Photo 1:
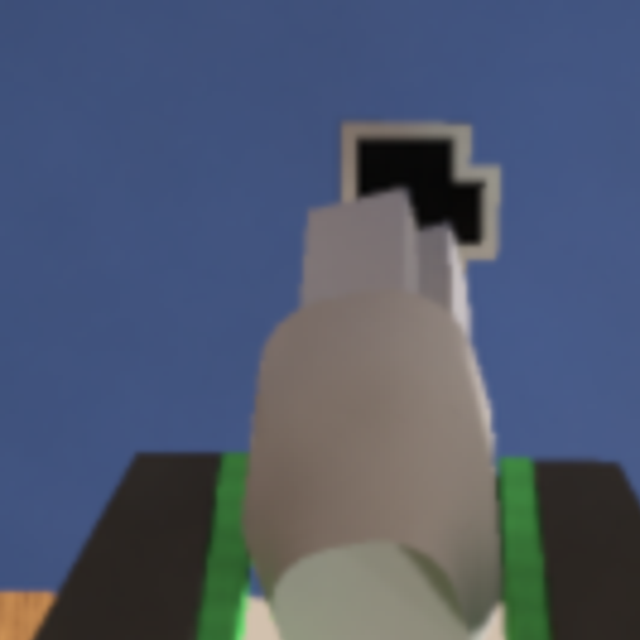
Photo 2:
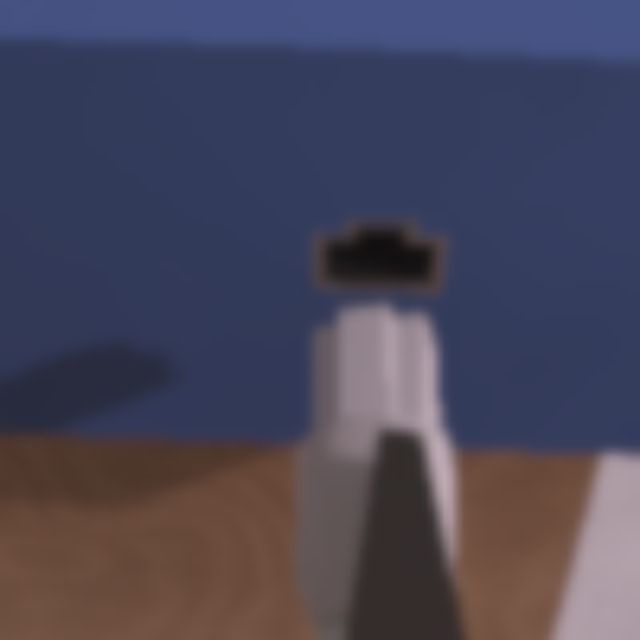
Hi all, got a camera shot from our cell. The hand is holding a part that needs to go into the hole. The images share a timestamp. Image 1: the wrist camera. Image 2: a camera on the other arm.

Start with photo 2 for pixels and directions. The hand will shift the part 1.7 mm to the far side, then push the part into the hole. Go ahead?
Not yet. That move goes the wrong way. Twist the part 16° clockwise, as seen from its rear end. Shift the part 1.7 mm to the near side. Then push it straight in.
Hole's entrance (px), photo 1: (404, 211)
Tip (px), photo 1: (378, 271)
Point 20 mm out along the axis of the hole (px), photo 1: (405, 362)
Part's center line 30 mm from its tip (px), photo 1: (373, 550)
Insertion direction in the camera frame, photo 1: [0.04, -0.48, 0.88]
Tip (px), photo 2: (375, 339)
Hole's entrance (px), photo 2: (379, 263)
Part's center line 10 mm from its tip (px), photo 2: (375, 414)
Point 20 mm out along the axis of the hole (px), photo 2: (380, 410)
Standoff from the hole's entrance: 9.2 mm
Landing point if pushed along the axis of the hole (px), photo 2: (374, 273)
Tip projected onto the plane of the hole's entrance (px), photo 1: (379, 207)
